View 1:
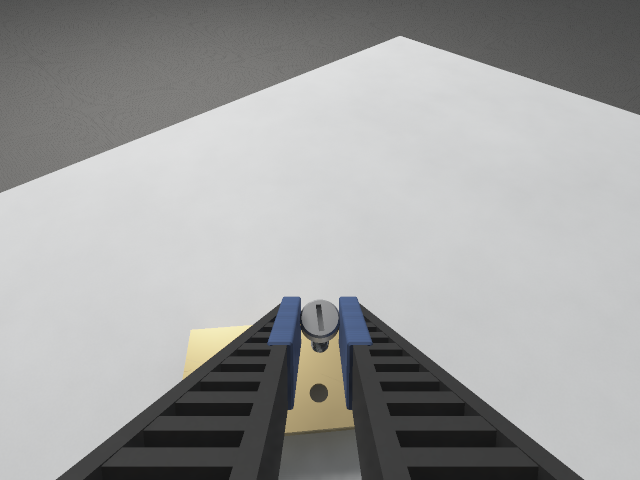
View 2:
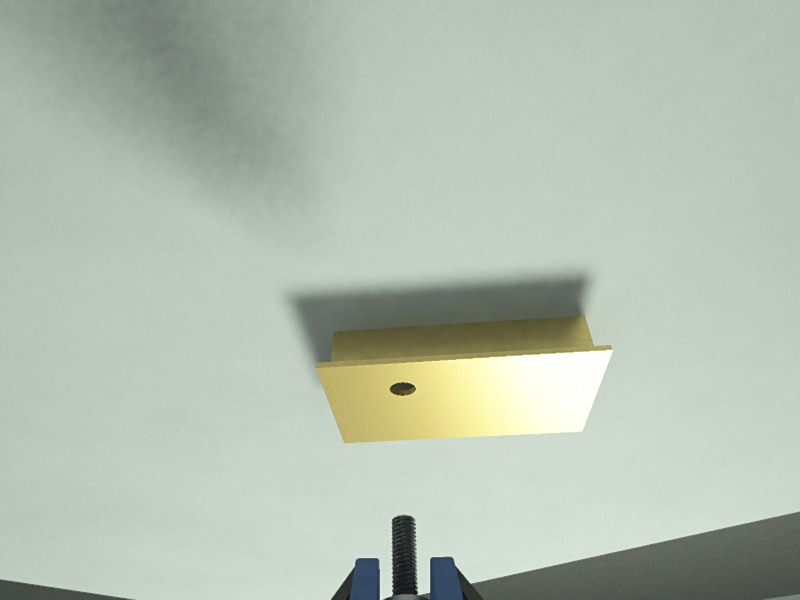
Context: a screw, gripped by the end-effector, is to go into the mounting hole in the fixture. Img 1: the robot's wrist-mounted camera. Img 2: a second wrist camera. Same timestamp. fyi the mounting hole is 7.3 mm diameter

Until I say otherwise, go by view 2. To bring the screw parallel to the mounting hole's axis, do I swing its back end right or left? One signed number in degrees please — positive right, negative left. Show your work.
Tip at (403, 519)
10 mm back along its center line: (404, 562)
If it were straight, that would be at (404, 564)
The difference has a component of 0.2 px right
At about 4.34 px/mm, that's 0.2 / 4.34 = 0.0 mm
Its back end leans asin(0.0 / 10) = 0° that way
So: 0
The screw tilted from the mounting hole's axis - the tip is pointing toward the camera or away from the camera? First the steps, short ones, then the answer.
Tip at (403, 519)
10 mm back along its center line: (404, 562)
If it were straight, that would be at (404, 564)
The difference has a component of 1.5 px toward the camera
At about 1.16 px/mm, that's 1.5 / 1.16 = 1.3 mm
Its back end leans asin(1.3 / 10) = 7° that way, so its tip points away from the camera
So: Away
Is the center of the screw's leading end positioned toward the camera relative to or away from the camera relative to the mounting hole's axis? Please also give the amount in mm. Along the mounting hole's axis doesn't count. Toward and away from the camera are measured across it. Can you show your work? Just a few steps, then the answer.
View 2: tip at (403, 519), mounting hole at (402, 389)
View 1: tip at (319, 344), mounting hole at (318, 392)
Let g be the gap along the axis, d the offset away from view 2's camera, and s the offset to the right in view 2
s ≈ -0.4 mm
In view 2 it looks 31.4 mm out along the axis: 0.86 g + 0.51 d = 31.4
In view 1 it looks 14.8 mm out along the axis: 0.32 g + 0.95 d - 0.01 s = 14.8
Solving: g = 34.1 mm, d = 4.1 mm
So: 4.1 mm away
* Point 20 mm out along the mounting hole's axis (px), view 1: (318, 373)
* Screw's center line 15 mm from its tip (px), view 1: (319, 327)
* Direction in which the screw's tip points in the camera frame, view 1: [0.00, 0.56, 0.83]
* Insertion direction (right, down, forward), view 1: [0.00, 0.67, 0.74]
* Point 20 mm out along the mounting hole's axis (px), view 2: (404, 457)
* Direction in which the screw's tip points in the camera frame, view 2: [-0.02, -0.67, 0.74]
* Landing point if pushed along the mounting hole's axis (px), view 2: (401, 396)
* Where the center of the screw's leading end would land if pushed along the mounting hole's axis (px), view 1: (319, 382)
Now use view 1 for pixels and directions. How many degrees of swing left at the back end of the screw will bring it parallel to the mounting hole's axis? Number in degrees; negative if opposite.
0
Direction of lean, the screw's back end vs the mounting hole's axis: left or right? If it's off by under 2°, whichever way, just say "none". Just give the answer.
none
